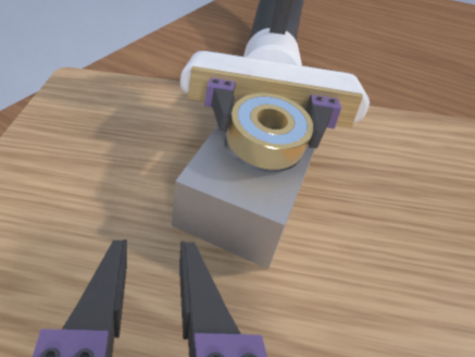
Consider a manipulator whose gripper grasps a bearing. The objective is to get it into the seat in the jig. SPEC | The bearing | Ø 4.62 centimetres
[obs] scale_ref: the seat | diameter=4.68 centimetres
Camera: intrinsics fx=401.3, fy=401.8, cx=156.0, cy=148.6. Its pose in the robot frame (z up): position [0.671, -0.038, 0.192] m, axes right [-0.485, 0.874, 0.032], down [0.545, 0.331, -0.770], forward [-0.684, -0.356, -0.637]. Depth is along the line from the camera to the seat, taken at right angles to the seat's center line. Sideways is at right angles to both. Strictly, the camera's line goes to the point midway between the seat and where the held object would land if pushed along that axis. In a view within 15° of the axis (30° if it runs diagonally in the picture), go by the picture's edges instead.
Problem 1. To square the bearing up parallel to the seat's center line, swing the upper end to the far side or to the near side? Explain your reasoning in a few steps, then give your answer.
Leading end at (264, 139)
10 mm back along its center line: (269, 127)
If it were straight, that would be at (268, 126)
The difference has a component of 1.2 px to the near side
At about 0.98 px/mm, that's 1.2 / 0.98 = 1.2 mm
Its upper end leans asin(1.2 / 10) = 7° that way, so its leading end points to the far side
Final answer: far side
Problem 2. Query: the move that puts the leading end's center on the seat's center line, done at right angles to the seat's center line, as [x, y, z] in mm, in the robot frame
[-2.9, -0.9, 0.0]
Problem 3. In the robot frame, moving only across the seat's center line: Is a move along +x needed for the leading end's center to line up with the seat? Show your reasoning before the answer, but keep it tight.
Move right ≈ -0.4 mm, along [-0.15, 0.99, 0.00]
Move to the far side ≈ 3.0 mm, along [-0.99, -0.15, 0.00]
x: -0.4 × -0.15 + 3.0 × -0.99 = -2.9 mm
Final answer: no
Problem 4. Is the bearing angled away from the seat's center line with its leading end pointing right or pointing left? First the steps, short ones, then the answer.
Leading end at (264, 139)
10 mm back along its center line: (269, 127)
If it were straight, that would be at (268, 126)
The difference has a component of 1.2 px right
At about 1.78 px/mm, that's 1.2 / 1.78 = 0.7 mm
Its upper end leans asin(0.7 / 10) = 4° that way, so its leading end points left
Final answer: left
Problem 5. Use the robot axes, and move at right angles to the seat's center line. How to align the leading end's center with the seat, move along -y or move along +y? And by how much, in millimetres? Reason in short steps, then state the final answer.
Move right ≈ -0.4 mm, along [-0.15, 0.99, 0.00]
Move to the far side ≈ 3.0 mm, along [-0.99, -0.15, 0.00]
y: -0.4 × 0.99 + 3.0 × -0.15 = -0.8 mm
Final answer: -y, 0.8 mm
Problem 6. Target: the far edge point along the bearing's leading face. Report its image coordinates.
(271, 115)
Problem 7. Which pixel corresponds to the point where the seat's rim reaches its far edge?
(267, 125)
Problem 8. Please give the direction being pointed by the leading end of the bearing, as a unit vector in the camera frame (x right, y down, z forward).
[-0.06, 0.68, 0.73]
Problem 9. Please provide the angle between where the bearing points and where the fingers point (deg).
108 degrees
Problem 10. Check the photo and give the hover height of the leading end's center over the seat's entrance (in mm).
7.5 mm
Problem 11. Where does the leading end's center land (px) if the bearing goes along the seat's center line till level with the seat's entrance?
(262, 149)
